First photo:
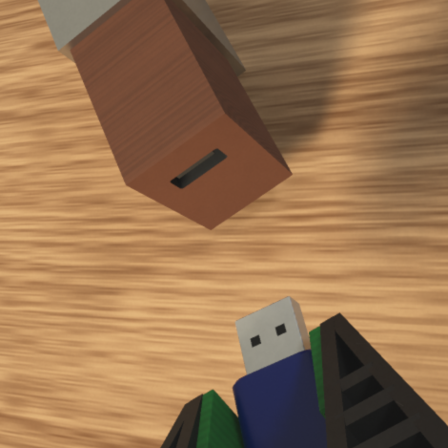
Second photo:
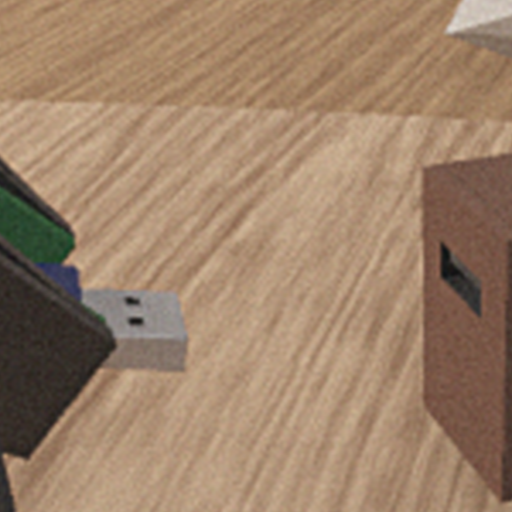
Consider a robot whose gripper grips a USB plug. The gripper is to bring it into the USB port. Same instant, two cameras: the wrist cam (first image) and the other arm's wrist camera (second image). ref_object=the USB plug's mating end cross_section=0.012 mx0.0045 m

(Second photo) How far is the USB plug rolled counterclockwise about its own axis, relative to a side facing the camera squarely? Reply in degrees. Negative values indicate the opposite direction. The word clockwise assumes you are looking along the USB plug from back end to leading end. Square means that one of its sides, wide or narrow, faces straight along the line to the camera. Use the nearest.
-27
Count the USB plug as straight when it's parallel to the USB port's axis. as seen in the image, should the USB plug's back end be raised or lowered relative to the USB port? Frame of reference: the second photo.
it should be lowered.
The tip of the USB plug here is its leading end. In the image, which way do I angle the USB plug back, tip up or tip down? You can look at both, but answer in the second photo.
Tip up
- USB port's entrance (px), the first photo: x=198, y=169
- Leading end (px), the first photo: x=266, y=311
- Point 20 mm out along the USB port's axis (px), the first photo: x=236, y=245
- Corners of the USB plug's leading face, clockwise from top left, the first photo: x=233, y=320, x=289, y=294, x=299, y=302, x=245, y=327
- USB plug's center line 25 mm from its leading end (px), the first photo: x=300, y=443
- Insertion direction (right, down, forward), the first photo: [-0.41, -0.80, 0.44]
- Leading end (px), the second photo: x=181, y=331
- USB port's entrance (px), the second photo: x=459, y=278
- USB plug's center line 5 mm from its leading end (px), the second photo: x=138, y=329
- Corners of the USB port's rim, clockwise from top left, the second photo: x=439, y=239, x=481, y=280, x=481, y=319, x=439, y=276
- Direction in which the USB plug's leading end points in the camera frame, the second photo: [0.93, 0.04, 0.37]
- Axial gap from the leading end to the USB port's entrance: 35.1 mm
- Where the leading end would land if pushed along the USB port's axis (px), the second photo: x=459, y=277
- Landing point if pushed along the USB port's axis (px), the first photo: x=197, y=169
